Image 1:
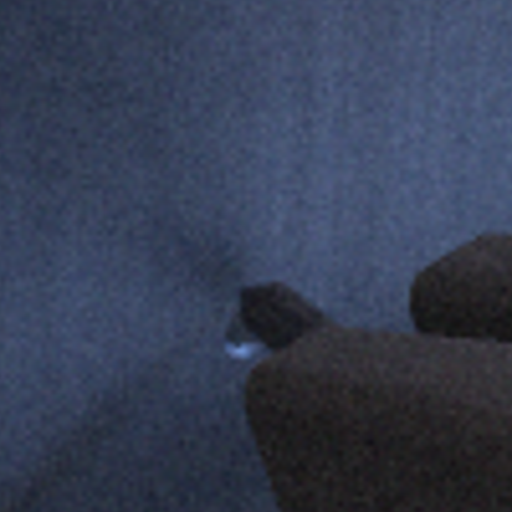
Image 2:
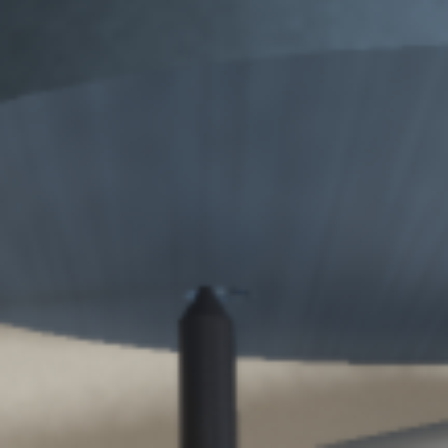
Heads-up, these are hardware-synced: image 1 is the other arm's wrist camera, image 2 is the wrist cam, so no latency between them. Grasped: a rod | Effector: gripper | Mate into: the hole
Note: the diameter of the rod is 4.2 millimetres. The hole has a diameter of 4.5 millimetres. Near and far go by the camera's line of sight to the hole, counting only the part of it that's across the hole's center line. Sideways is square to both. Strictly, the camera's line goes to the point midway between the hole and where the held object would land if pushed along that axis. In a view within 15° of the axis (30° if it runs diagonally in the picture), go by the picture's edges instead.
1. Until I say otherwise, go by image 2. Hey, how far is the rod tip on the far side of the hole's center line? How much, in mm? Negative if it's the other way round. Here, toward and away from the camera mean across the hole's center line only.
-3.8

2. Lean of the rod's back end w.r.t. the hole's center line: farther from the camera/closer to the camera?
closer

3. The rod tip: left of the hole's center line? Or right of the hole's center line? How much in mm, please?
left, 1.2 mm

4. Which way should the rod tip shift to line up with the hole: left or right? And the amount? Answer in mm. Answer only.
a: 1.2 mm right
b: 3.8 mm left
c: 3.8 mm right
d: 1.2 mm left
a

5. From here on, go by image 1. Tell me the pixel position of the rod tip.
(244, 292)

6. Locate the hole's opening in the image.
(255, 323)

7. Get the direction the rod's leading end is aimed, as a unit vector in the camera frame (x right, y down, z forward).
[-0.60, -0.48, 0.64]

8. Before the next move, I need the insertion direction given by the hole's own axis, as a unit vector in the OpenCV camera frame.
[-0.60, -0.56, 0.57]

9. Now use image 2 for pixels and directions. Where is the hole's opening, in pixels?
(221, 295)

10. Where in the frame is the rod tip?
(205, 287)

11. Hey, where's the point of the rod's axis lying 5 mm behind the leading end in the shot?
(206, 360)

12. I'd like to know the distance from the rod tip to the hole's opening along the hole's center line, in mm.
0.2 mm

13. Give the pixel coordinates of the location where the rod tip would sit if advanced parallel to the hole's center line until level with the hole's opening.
(205, 285)

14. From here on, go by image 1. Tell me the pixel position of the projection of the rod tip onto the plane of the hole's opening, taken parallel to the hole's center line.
(242, 290)
